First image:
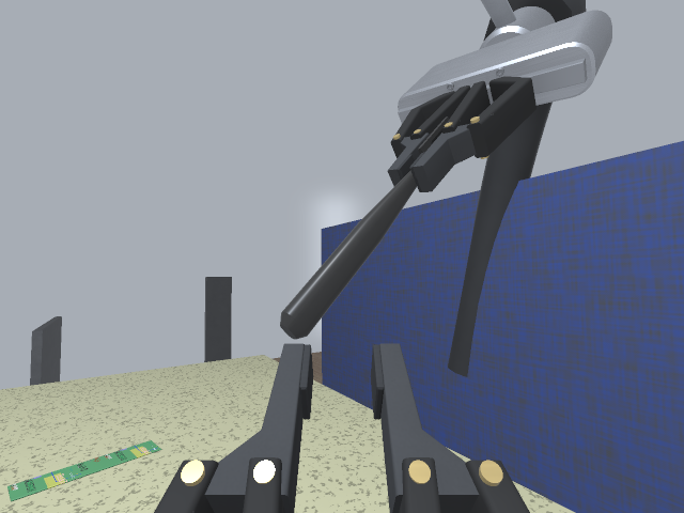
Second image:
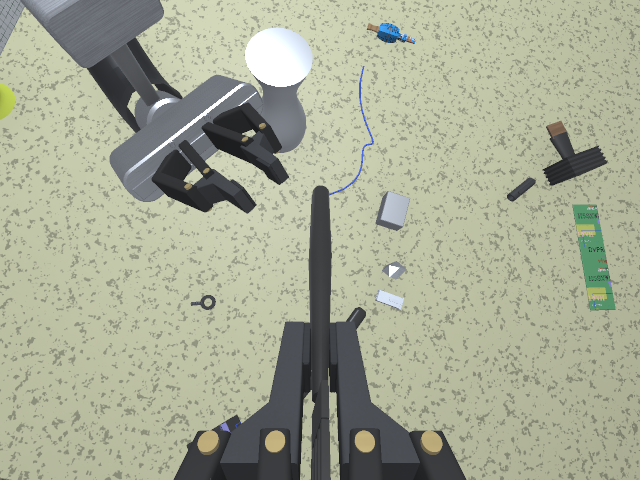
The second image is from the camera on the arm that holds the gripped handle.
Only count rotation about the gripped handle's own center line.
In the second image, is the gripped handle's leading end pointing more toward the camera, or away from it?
Away
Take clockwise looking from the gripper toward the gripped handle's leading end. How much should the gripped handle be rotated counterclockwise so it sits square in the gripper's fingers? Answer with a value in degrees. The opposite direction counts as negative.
9
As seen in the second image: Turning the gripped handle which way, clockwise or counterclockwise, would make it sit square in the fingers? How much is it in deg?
9° counterclockwise
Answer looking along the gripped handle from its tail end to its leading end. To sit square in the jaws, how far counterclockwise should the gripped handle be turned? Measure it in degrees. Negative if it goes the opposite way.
9
